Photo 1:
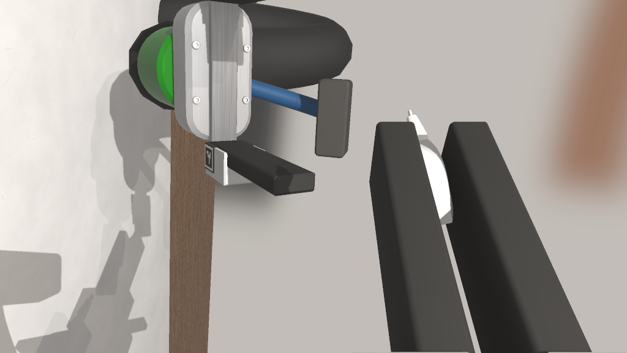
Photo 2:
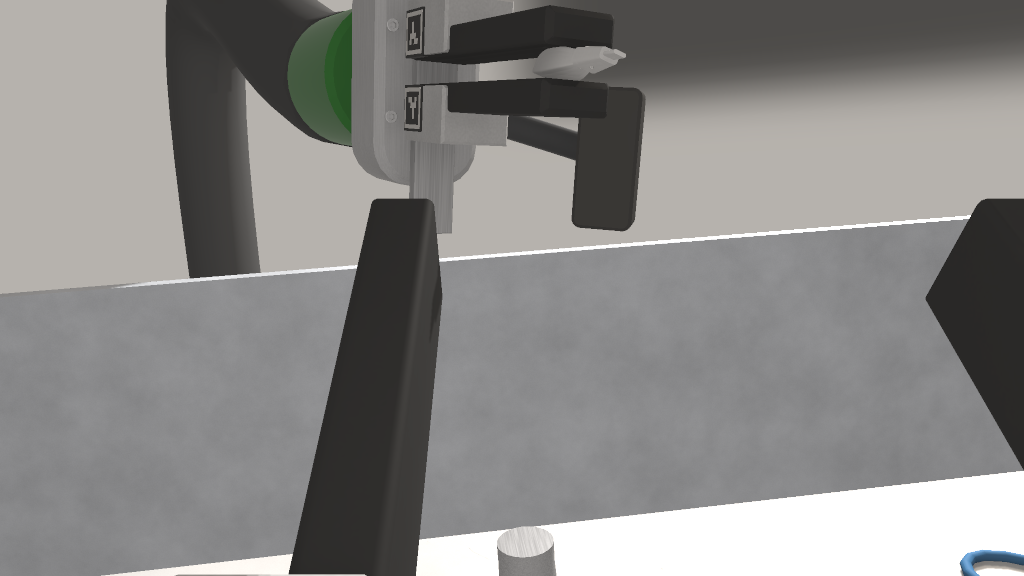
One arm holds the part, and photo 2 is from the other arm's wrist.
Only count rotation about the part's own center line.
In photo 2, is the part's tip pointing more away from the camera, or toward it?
Toward
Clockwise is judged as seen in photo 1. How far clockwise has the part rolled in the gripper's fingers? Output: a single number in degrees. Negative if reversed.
-17.8
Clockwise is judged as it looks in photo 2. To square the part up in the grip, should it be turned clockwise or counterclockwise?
Counterclockwise
